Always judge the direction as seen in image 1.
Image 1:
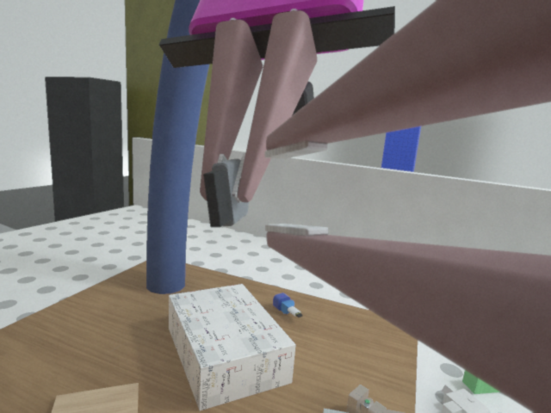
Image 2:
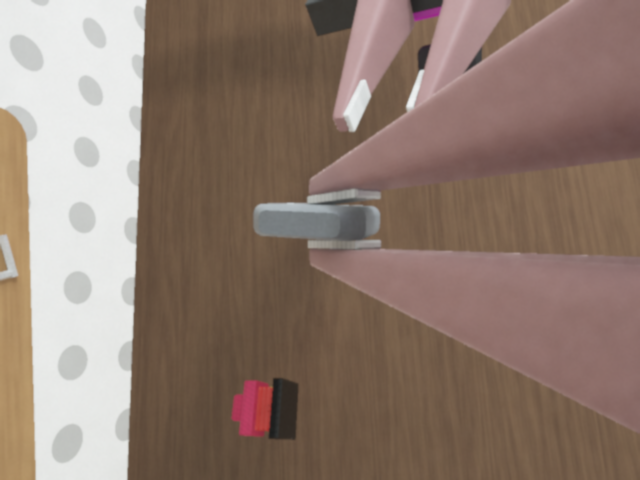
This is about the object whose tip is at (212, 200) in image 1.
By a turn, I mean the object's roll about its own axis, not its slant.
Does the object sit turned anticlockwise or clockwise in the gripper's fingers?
anticlockwise
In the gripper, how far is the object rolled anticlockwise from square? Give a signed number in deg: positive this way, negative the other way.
4
